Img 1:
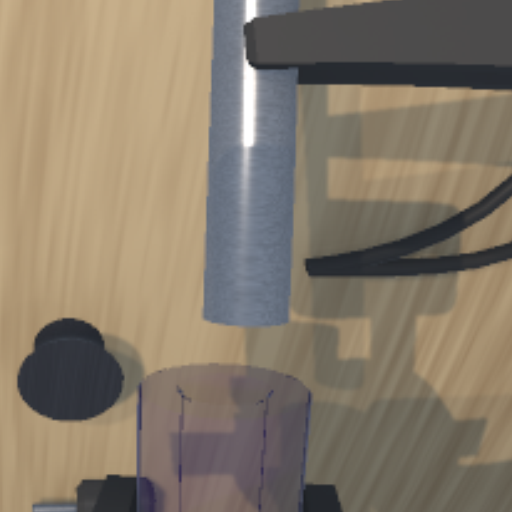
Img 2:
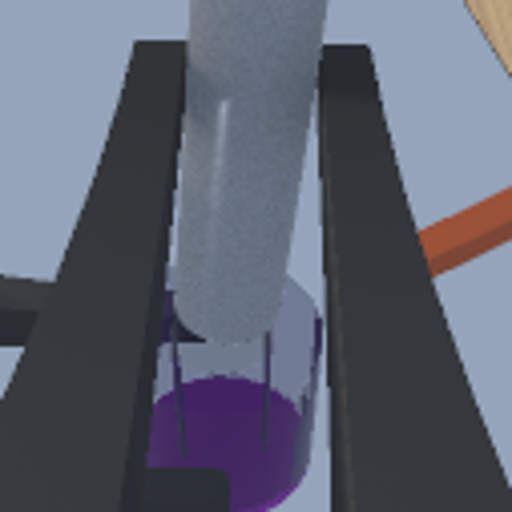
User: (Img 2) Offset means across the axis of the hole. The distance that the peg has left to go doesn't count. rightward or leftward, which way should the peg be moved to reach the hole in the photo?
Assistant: leftward
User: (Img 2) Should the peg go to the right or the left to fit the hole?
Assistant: It should go to the left.
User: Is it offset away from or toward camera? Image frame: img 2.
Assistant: Toward
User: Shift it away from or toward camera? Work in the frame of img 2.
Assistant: Away
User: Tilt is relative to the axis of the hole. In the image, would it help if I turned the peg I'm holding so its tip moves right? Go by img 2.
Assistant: Yes
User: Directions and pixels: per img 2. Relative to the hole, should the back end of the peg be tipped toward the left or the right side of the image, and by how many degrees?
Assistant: Toward the left side, 4 degrees
